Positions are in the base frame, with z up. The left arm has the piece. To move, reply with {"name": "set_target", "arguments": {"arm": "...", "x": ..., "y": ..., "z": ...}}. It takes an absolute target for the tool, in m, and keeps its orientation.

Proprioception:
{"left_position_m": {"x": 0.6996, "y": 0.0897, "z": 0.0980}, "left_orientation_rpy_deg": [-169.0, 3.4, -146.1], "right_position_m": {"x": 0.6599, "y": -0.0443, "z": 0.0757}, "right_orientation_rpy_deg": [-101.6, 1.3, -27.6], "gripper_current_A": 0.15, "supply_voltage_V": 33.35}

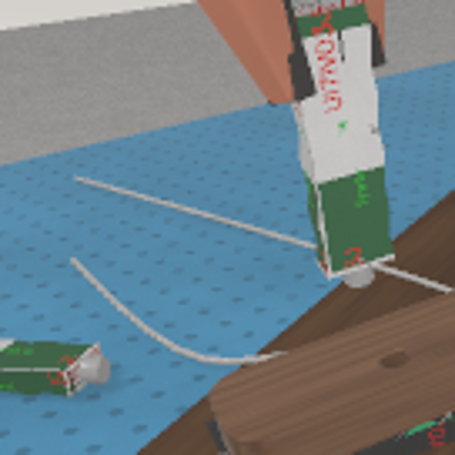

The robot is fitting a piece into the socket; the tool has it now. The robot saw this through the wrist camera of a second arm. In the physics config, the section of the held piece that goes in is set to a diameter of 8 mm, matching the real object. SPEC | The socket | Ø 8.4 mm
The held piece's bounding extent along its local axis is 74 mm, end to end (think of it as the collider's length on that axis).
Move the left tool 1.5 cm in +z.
{"name": "set_target", "arguments": {"arm": "left", "x": 0.6996, "y": 0.0897, "z": 0.1130}}
